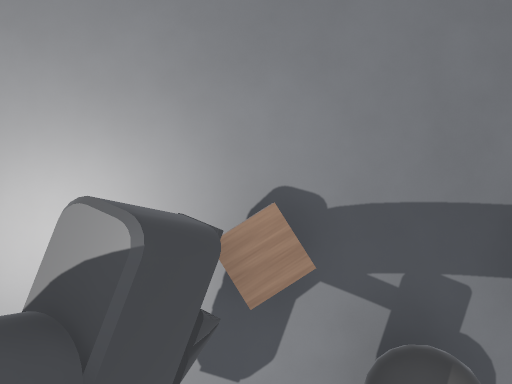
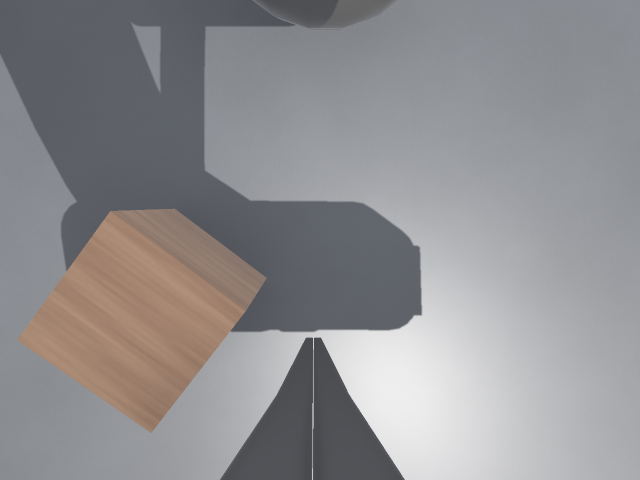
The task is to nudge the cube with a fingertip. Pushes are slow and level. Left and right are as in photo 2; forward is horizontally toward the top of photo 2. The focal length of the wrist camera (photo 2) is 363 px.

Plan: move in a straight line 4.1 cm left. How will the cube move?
It slides, and turns clockwise by about 20° (seen from above).

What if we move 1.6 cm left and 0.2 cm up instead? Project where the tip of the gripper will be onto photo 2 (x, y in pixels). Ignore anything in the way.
(263, 356)

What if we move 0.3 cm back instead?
(313, 360)
